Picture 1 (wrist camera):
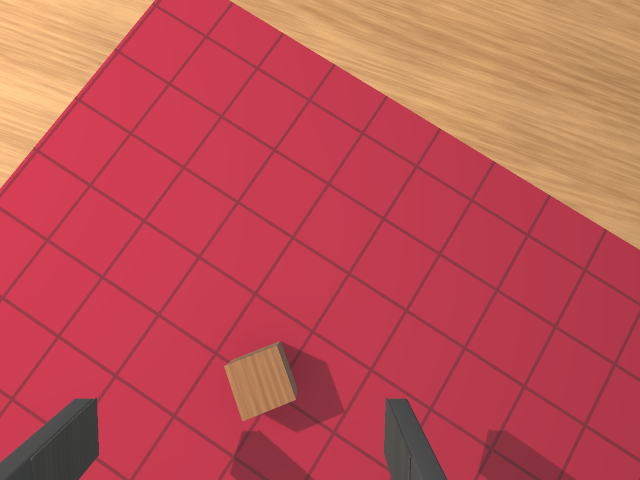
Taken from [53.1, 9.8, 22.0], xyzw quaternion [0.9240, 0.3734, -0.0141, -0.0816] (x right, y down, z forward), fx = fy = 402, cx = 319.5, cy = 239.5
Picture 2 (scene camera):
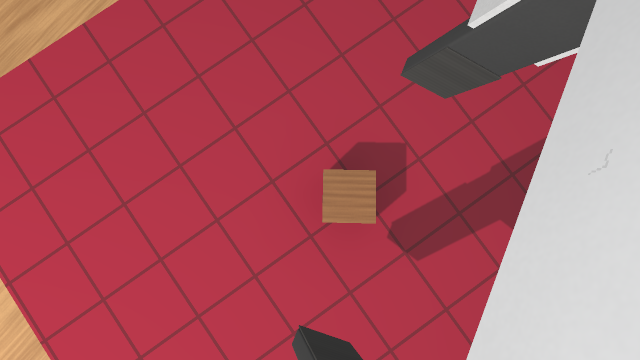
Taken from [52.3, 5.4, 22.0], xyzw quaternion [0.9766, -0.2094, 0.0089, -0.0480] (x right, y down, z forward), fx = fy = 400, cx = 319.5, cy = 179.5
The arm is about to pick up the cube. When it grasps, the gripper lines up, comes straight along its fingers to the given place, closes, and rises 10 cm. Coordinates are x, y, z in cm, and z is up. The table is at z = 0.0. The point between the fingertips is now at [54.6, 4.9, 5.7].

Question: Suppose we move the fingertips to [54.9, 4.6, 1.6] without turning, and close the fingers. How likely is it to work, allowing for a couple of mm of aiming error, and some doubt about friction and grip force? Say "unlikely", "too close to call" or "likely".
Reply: likely

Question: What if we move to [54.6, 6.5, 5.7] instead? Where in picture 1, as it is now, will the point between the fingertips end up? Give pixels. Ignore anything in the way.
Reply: [272, 394]
